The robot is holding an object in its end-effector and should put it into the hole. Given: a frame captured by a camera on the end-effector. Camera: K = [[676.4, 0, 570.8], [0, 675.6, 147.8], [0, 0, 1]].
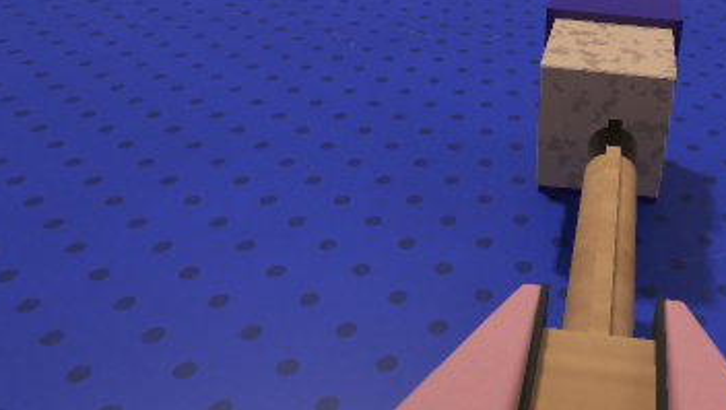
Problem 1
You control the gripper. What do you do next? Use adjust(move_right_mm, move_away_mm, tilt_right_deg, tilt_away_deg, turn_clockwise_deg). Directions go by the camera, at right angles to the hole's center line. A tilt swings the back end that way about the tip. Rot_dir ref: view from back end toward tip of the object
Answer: adjust(-0.1, 0.0, 0, 0, 0)
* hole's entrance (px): (612, 148)
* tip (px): (610, 176)
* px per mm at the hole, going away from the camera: 3.9
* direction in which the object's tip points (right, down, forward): [0.09, -0.50, 0.86]
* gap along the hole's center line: 11.4 mm
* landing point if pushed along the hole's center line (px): (612, 148)
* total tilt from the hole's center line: 0°
